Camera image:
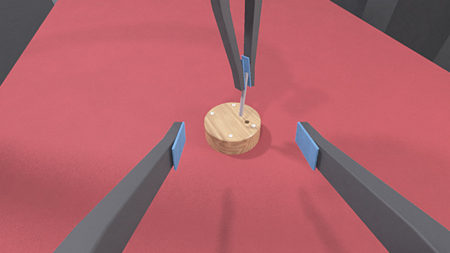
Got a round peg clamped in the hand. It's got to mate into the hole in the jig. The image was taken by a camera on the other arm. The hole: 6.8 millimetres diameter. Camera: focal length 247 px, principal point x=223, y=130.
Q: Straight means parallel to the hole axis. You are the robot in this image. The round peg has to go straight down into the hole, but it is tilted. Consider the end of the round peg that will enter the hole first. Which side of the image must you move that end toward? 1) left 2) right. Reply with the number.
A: 2
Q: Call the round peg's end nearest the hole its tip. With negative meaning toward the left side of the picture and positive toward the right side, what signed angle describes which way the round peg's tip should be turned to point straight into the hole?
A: +5°
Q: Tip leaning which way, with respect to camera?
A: Toward the camera.
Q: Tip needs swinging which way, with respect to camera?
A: Away from the camera.
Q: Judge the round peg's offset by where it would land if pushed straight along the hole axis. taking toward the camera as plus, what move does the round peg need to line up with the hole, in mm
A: -5 mm
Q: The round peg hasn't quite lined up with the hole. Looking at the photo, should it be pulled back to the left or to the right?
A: It should be pulled back to the right.
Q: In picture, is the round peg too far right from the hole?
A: No
